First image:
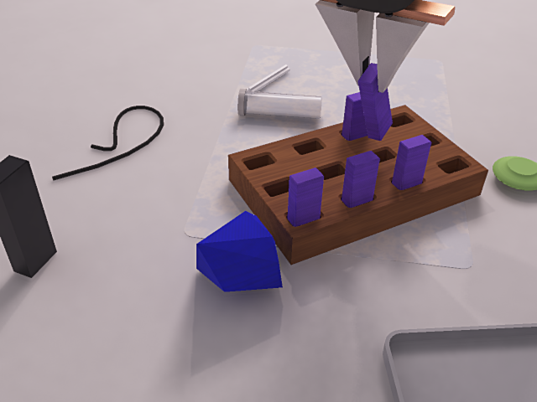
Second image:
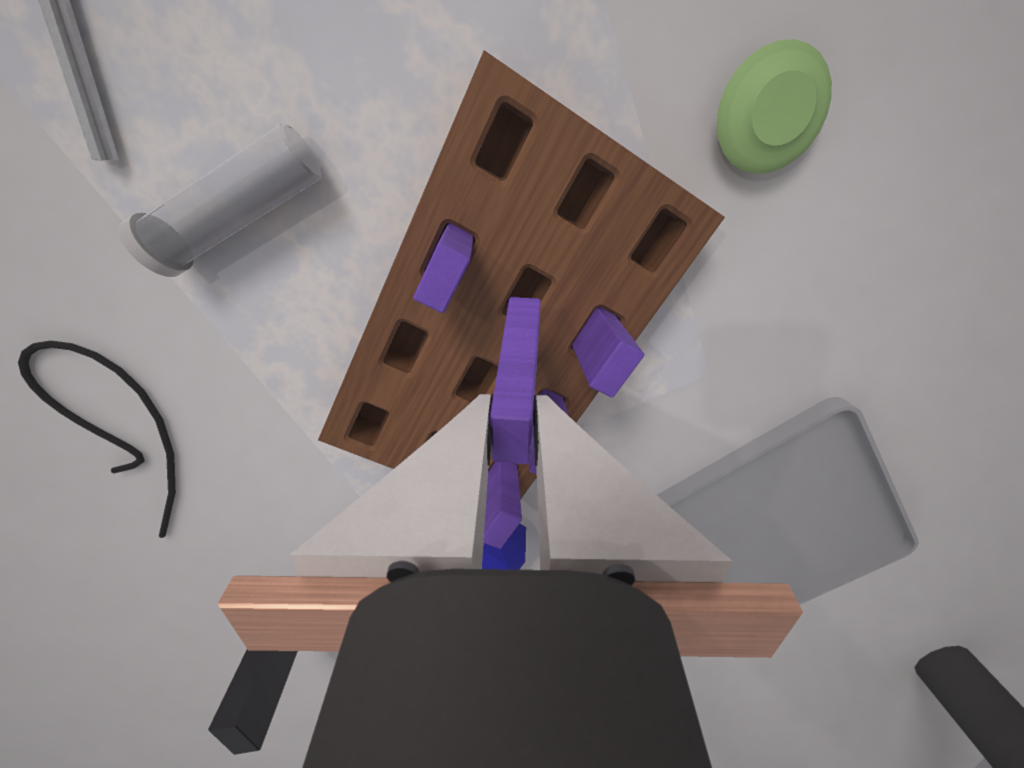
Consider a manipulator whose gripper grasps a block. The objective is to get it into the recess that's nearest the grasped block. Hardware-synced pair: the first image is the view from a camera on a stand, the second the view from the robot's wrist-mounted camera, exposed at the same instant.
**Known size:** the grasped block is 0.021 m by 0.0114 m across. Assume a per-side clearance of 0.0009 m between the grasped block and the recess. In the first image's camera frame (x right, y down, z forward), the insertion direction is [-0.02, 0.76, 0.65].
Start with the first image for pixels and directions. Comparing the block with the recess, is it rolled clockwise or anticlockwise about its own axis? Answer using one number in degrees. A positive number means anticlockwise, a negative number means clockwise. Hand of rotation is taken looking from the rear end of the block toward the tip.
29
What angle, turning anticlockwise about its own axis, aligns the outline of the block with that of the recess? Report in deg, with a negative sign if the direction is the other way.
-29
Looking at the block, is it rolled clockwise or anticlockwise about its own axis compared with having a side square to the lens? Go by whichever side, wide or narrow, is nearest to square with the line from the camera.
clockwise
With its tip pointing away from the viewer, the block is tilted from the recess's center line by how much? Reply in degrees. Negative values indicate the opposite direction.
13
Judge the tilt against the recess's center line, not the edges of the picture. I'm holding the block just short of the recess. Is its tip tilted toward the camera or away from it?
Away from the camera.
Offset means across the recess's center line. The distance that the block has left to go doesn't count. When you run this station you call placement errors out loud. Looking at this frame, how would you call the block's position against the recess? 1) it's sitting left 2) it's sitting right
1
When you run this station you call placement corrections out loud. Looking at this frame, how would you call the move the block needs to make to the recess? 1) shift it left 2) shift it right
2
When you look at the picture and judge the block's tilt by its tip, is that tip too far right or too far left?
The tip is too far right.
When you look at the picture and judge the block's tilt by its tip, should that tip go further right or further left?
The tip should go further left.
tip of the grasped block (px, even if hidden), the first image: [380, 130]
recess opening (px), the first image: [380, 155]
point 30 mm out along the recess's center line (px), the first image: [385, 123]
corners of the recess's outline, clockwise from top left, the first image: [363, 154], [387, 147], [396, 155], [373, 163]
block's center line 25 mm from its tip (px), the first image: [376, 107]
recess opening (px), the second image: [526, 298]
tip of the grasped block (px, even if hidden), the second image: [524, 320]
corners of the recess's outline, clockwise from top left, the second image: [526, 266], [554, 281], [526, 327], [500, 314]
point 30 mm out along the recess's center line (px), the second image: [533, 322]
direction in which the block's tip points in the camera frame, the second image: [0.08, -0.70, 0.70]
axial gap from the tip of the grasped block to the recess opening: 23 mm
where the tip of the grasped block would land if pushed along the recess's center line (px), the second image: [520, 302]
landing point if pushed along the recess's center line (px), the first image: [376, 155]
